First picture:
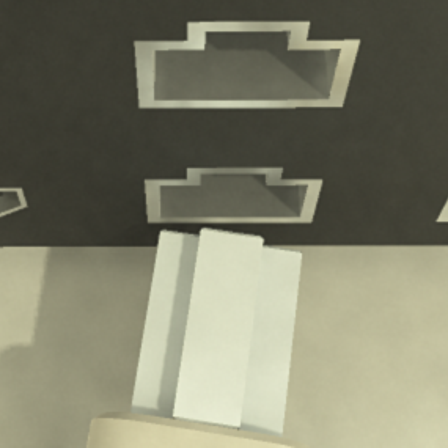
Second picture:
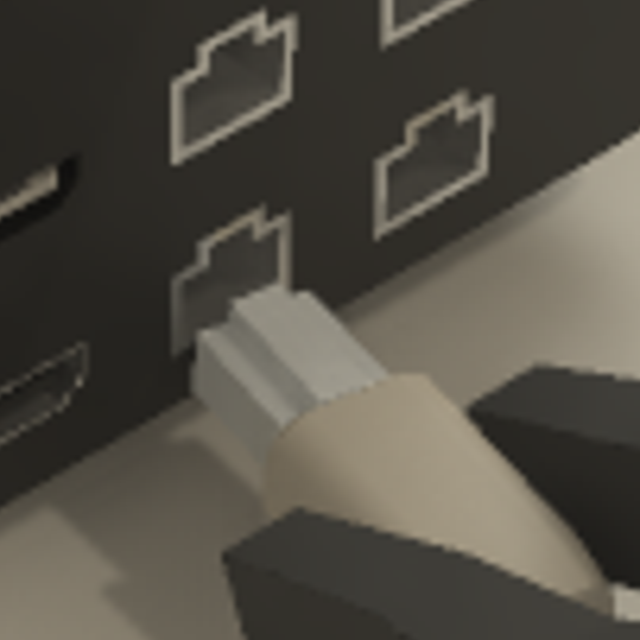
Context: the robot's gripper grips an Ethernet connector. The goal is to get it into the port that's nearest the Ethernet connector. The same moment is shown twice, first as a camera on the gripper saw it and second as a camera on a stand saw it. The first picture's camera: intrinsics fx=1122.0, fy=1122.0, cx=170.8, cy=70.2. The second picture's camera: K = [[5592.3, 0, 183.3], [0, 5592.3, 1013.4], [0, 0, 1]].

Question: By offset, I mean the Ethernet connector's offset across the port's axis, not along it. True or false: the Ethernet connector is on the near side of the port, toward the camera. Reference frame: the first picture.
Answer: False

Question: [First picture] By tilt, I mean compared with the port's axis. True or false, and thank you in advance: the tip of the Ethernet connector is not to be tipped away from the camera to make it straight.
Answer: False

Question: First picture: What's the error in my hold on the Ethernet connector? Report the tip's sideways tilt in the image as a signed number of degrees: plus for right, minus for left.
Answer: 9°
